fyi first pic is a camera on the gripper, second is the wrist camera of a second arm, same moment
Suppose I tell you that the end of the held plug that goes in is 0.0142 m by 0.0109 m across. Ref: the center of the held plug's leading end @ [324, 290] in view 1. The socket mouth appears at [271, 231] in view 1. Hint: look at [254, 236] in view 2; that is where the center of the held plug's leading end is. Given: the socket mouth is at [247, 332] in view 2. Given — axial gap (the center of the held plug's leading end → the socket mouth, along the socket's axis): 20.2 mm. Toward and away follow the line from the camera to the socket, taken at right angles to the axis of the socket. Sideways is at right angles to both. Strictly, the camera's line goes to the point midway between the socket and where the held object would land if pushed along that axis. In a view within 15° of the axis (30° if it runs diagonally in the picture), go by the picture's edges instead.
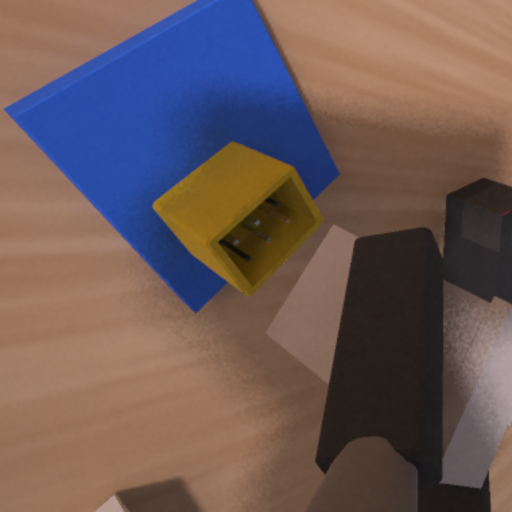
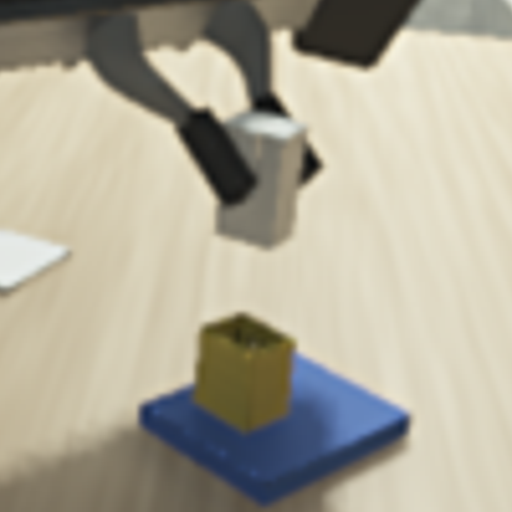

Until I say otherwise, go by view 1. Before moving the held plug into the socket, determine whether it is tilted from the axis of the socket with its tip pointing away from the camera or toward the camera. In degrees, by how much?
0°
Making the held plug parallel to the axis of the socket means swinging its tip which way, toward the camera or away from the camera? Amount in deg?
0°
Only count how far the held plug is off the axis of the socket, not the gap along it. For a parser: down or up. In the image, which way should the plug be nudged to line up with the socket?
up
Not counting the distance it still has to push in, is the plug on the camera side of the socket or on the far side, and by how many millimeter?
On the camera side, 5 mm.
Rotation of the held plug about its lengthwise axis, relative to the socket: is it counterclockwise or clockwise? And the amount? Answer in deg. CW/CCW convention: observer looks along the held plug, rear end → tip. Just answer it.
counterclockwise, 17°
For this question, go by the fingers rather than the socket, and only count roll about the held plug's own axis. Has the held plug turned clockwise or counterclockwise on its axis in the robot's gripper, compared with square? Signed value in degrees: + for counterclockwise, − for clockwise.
17
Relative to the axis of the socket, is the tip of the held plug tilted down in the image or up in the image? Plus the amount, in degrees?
0°
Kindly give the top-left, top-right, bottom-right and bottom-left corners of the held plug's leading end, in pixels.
[331, 223], [375, 255], [318, 353], [263, 331]
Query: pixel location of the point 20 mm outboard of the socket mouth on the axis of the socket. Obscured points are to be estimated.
[355, 280]
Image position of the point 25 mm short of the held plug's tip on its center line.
[488, 393]
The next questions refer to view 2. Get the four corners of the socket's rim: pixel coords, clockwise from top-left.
[206, 326], [242, 313], [289, 338], [253, 352]
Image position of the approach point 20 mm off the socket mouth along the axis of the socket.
[256, 247]
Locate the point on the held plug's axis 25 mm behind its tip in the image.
[265, 127]
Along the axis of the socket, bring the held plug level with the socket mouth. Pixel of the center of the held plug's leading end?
[245, 320]
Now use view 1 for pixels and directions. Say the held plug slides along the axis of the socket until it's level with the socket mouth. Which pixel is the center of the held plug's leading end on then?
[240, 236]
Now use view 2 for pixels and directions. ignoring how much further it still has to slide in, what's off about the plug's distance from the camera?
it's too far
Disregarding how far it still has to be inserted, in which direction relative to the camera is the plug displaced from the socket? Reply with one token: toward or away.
away
